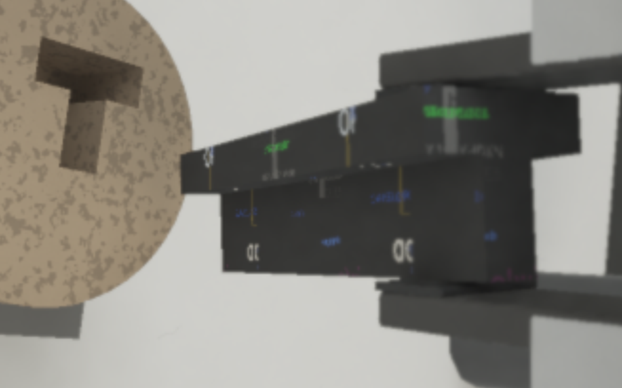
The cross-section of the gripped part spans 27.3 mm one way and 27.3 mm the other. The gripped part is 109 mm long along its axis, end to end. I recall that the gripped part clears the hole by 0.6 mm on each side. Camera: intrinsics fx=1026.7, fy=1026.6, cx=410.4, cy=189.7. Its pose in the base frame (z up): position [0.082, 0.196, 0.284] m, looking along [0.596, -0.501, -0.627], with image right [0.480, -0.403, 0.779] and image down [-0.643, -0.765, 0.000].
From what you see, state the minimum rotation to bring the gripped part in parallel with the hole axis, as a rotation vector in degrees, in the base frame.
[16, 14, 0]
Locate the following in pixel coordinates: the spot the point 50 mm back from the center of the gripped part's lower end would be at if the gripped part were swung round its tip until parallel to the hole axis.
[403, 216]
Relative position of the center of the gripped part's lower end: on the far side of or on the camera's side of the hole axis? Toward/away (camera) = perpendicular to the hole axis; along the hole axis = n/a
Far side
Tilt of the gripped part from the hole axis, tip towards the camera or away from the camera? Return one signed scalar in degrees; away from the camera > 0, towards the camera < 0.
21.0
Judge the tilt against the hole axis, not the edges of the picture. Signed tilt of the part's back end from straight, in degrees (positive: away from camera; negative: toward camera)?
-21.0°
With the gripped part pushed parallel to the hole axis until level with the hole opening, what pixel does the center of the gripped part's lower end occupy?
[161, 211]
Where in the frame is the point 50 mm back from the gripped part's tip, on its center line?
[330, 203]
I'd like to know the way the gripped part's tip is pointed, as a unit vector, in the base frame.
[0.24, -0.28, -0.93]
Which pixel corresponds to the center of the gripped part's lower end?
[238, 213]
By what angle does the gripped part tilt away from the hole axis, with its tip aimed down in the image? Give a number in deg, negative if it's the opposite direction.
4.2
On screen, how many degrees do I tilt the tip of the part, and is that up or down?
4.2°, up
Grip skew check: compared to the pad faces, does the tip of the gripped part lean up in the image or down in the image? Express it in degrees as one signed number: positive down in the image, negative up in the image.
3.3
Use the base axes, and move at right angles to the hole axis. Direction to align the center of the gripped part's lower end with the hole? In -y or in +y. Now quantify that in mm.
+y, 32 mm
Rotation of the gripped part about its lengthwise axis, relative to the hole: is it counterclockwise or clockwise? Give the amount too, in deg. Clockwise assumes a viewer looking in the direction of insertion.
Counterclockwise, 9.3 degrees
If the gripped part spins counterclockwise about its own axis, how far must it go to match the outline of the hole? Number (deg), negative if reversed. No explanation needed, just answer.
-9.3
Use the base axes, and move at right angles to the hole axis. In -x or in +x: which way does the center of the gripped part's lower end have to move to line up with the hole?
-x
